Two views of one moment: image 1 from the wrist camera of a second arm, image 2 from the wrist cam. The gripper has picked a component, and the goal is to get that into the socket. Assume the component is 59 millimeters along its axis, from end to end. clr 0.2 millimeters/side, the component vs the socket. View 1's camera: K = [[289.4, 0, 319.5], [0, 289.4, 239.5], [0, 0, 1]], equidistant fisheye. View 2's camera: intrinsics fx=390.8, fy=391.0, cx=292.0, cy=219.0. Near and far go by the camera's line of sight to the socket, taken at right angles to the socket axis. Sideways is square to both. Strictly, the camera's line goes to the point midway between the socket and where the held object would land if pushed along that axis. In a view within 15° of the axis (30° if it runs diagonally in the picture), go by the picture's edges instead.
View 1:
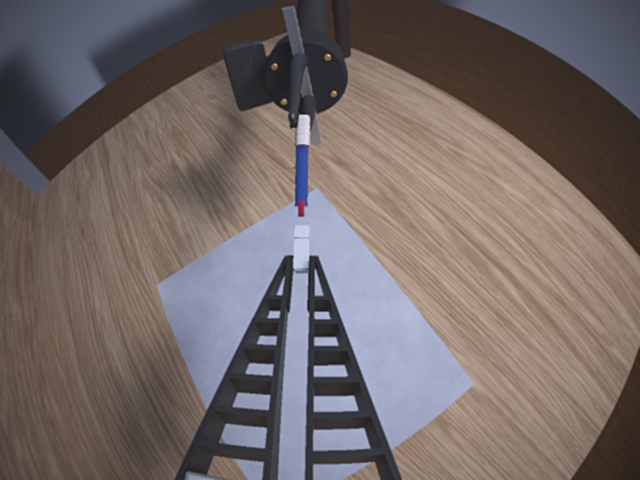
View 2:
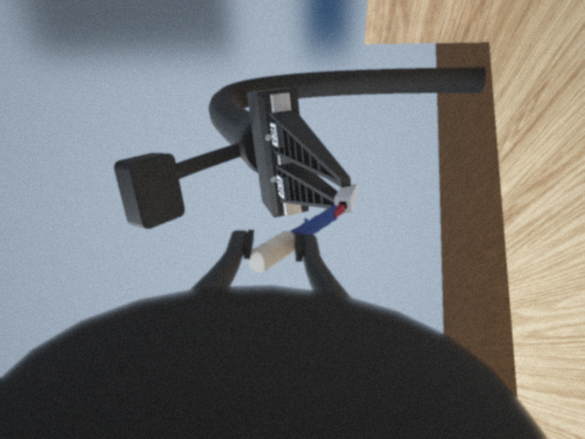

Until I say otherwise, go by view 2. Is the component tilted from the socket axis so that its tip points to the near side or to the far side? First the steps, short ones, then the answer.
Tip at [341, 208]
50 mm back along its center line: [272, 251]
If it were straight, that would be at [316, 257]
The difference has a component of 20.5 px to the far side
At about 2.51 px/mm, that's 20.5 / 2.51 = 8.2 mm
Its tail end leans asin(8.2 / 50) = 9° that way, so its tip points to the near side
Answer: near side
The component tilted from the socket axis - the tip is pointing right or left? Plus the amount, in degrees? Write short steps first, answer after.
Tip at [341, 208]
50 mm back along its center line: [272, 251]
If it were straight, that would be at [316, 257]
The difference has a component of 43.2 px left
At about 2.9 px/mm, that's 43.2 / 2.9 = 14.9 mm
Its tail end leans asin(14.9 / 50) = 17° that way, so its tip points right
Answer: 17° right
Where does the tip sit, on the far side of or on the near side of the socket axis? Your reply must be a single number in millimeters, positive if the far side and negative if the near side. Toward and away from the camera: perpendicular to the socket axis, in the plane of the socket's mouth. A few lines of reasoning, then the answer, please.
View 2: tip at [341, 208], socket at [342, 205]
View 1: tip at [301, 216], socket at [302, 228]
Let g be the gap along the axis, d the offset away from view 2's camera, and s the offset to the right in view 2
s ≈ 0.1 mm
In view 2 it looks 1.5 mm out along the axis: 0.36 g + 0.93 d = 1.5
In view 1 it looks 6.2 mm out along the axis: 0.92 g + 0.21 d - 0.33 s = 6.2
Solving: g = 7.0 mm, d = -1.1 mm
Answer: -1.1
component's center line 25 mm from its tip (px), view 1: [301, 172]
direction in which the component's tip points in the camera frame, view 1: [0.00, 1.00, -0.02]
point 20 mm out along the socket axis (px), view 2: [335, 220]
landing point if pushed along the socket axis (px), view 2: [344, 203]
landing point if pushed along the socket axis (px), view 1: [300, 228]
